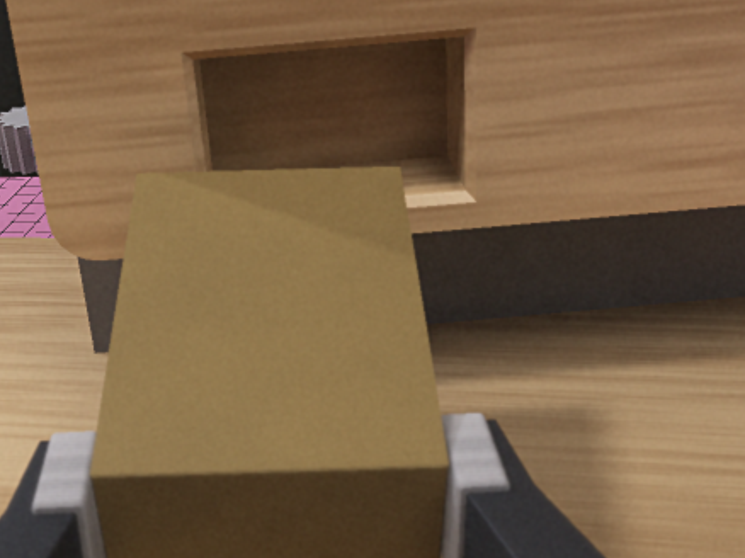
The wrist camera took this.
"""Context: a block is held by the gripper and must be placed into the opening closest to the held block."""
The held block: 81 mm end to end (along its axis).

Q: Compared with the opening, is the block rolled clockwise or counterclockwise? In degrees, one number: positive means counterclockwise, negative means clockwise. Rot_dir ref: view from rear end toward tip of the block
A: -3
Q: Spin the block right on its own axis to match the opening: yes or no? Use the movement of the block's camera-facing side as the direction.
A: No
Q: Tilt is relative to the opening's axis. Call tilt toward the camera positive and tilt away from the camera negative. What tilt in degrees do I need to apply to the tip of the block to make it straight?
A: -13°
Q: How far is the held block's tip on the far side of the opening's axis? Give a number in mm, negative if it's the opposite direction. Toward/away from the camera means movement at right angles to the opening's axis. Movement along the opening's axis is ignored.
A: 13.7
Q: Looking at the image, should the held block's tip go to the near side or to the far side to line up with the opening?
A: Near side
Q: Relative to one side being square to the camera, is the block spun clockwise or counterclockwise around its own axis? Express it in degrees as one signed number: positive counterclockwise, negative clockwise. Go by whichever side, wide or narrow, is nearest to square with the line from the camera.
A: 2
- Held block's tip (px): [271, 230]
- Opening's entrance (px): [334, 130]
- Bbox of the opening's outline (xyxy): [192, 38, 467, 216]
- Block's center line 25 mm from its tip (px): [271, 307]
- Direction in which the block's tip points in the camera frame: [-0.03, -0.66, 0.75]
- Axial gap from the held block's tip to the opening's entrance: 15.6 mm
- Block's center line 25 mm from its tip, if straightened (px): [274, 280]
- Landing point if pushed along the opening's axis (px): [269, 203]
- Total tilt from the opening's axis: 13°
